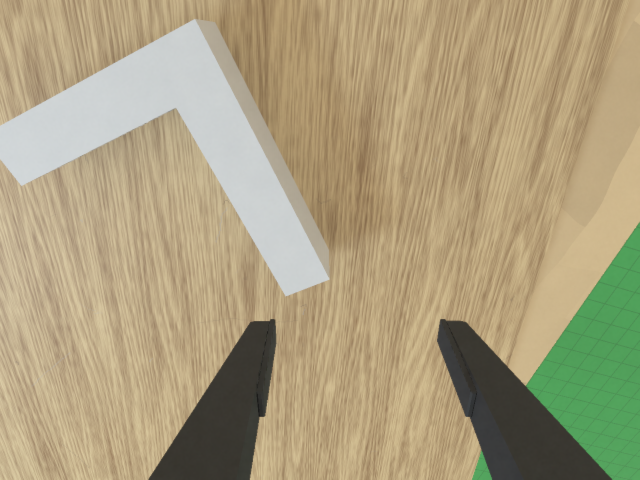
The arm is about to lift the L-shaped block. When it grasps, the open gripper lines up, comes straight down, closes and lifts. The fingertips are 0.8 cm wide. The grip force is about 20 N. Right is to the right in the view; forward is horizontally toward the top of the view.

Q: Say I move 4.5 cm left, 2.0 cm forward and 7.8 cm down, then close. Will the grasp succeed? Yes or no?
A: No

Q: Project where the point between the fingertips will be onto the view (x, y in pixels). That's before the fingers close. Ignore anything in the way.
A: (244, 182)

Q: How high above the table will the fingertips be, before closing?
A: 3.9 cm

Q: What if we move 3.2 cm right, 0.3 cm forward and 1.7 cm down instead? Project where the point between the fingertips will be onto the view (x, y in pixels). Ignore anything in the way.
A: (450, 289)

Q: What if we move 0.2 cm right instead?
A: (362, 329)

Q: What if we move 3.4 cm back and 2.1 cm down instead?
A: (349, 367)
